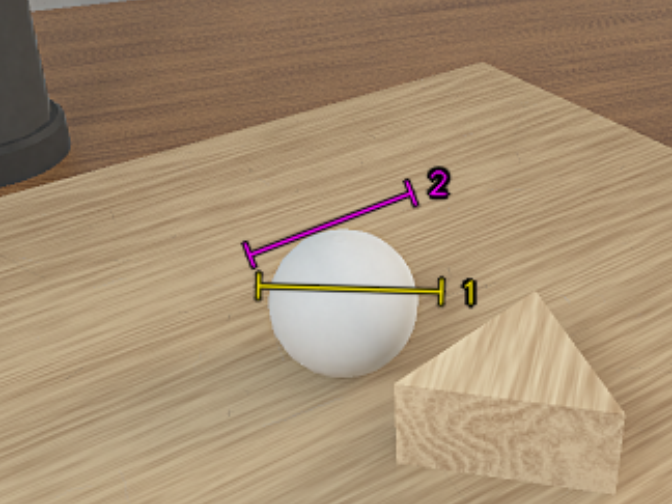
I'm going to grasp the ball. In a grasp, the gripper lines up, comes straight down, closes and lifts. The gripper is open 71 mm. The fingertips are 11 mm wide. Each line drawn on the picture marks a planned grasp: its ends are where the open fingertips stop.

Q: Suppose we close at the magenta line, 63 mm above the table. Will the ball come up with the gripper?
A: No.
